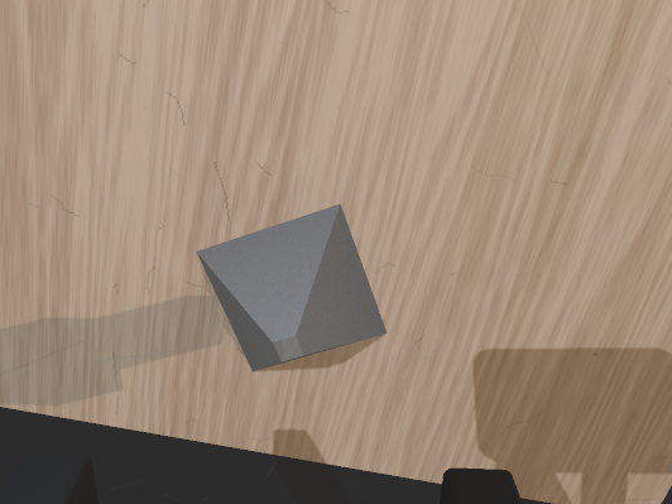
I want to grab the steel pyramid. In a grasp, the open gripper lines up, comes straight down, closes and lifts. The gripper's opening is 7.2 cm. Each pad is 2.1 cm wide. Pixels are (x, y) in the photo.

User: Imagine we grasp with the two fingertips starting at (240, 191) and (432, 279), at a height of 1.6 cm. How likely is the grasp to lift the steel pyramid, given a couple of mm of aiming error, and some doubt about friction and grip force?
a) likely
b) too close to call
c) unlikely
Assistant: c
